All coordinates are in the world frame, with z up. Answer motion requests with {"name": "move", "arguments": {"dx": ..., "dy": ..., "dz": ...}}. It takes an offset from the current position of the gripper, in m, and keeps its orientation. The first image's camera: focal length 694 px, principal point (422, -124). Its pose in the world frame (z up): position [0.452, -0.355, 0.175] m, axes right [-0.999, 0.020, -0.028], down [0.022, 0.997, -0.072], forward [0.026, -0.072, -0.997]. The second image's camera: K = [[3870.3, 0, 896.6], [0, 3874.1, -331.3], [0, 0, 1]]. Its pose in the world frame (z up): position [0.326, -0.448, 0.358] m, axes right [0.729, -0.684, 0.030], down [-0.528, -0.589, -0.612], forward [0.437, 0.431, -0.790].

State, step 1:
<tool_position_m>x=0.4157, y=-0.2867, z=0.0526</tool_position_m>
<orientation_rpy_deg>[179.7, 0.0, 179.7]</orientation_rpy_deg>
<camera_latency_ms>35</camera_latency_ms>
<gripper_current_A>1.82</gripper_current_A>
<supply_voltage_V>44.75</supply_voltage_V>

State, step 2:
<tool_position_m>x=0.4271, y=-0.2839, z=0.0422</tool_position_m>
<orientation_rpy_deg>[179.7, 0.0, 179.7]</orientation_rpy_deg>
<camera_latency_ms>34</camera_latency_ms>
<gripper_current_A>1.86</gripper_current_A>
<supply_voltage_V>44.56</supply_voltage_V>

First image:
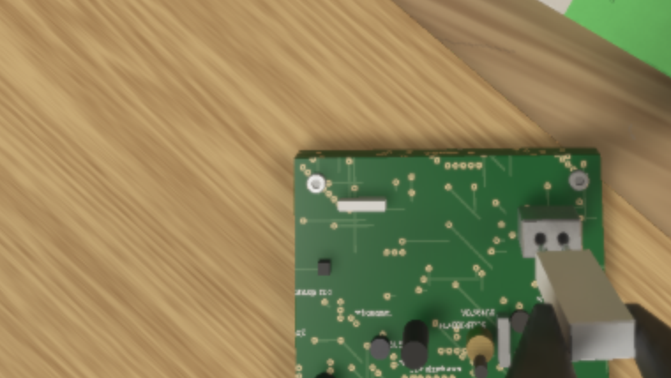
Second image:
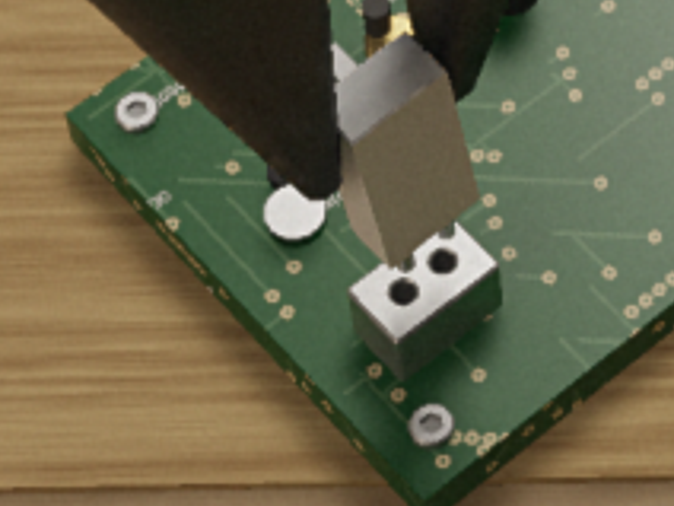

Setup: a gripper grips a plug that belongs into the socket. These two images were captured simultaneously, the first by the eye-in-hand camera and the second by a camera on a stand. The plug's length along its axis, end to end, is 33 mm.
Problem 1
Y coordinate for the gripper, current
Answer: -0.2839 m

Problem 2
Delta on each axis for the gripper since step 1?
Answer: x=0.0114, y=0.0028, z=-0.0104
